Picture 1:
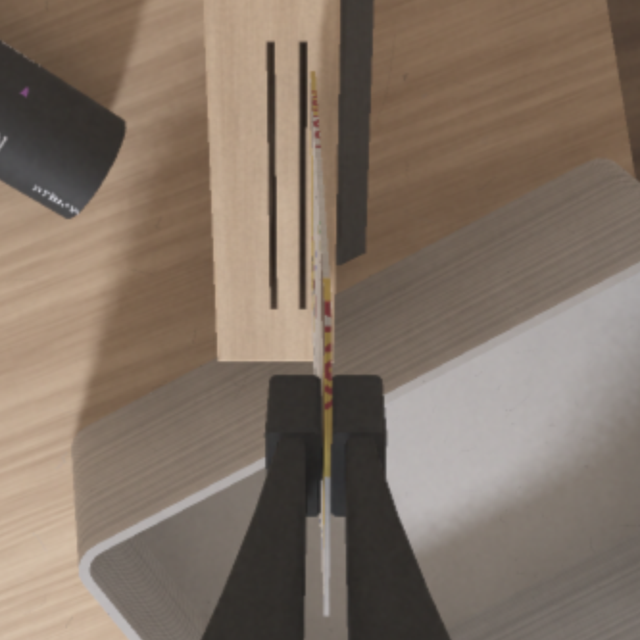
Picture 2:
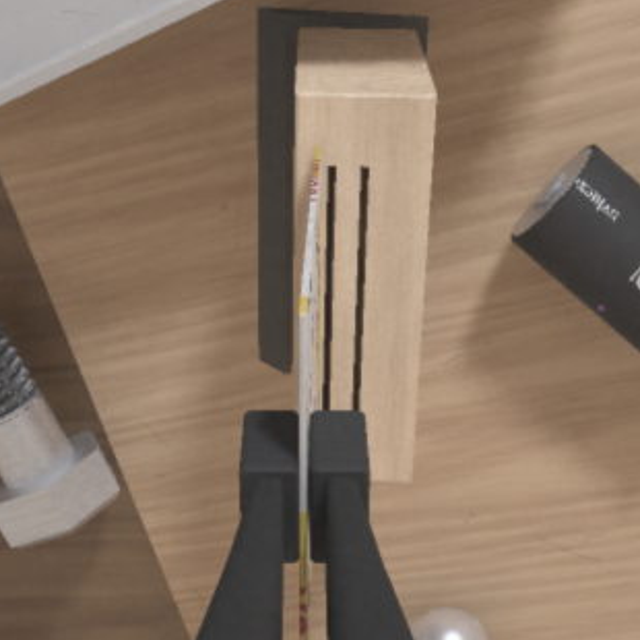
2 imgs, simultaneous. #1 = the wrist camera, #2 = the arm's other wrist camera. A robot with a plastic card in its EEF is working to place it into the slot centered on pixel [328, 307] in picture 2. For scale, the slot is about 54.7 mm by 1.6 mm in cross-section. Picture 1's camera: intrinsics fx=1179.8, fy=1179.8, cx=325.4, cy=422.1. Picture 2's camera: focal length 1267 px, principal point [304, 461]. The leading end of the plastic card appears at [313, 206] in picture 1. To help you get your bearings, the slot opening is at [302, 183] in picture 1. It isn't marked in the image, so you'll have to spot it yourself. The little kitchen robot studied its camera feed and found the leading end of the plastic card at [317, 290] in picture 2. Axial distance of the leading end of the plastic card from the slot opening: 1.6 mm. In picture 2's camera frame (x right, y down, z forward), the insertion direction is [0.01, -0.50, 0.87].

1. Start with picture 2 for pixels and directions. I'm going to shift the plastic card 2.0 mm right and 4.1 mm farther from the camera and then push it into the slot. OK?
Not yet. Tilt the plastic card's tail end 3.1° farther from the camera, pivoting on its tip. Then make that move, and slide it straight in.
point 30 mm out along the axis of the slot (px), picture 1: [301, 245]
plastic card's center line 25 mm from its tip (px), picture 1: [316, 266]
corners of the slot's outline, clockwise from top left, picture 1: [298, 45], [307, 45], [306, 306], [298, 306]
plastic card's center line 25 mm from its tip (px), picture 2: [314, 339]
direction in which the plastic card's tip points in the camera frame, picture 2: [0.03, -0.45, 0.89]
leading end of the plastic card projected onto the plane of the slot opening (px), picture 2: [317, 287]
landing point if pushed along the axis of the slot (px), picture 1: [313, 203]

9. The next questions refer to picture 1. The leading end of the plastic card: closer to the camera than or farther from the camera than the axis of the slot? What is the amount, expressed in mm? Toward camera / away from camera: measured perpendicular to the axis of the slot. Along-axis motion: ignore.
4.1 mm farther

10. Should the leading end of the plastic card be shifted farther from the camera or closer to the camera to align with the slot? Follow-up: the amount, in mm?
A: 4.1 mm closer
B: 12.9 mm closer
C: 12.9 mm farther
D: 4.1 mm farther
A
